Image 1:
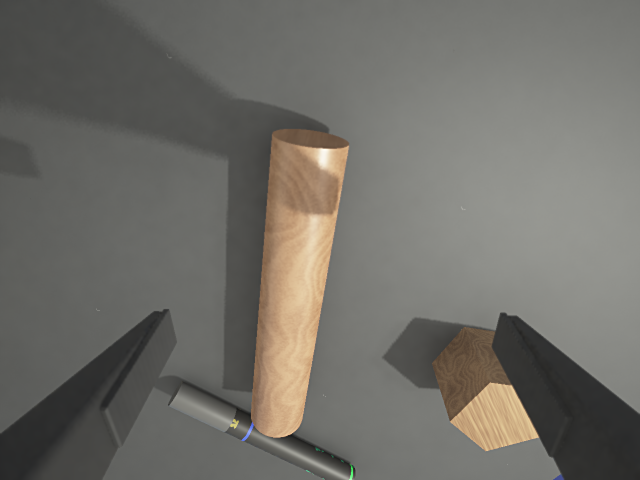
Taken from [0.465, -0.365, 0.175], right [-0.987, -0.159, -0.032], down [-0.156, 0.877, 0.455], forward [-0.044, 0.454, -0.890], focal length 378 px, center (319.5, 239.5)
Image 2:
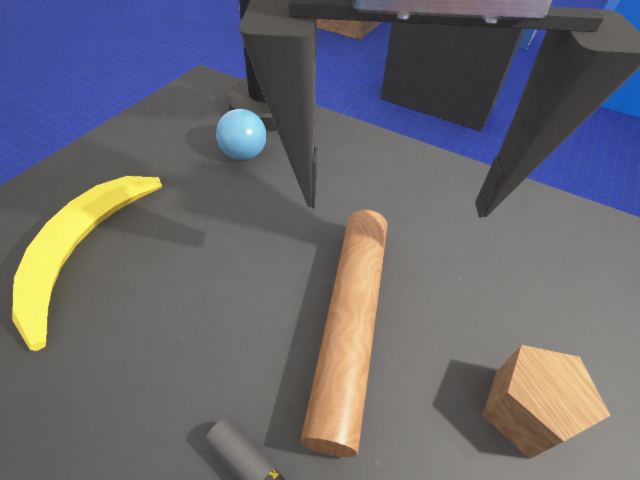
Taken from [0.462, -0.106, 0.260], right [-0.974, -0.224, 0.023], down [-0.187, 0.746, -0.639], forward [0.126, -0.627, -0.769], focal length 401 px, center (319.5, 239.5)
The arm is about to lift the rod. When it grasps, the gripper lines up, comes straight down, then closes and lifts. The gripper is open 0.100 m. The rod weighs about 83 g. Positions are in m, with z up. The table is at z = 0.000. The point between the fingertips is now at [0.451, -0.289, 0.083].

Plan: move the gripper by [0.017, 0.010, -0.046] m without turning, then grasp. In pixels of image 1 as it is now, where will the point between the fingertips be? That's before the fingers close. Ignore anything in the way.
[288, 269]

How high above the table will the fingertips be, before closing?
0.037 m

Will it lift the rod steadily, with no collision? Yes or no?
No
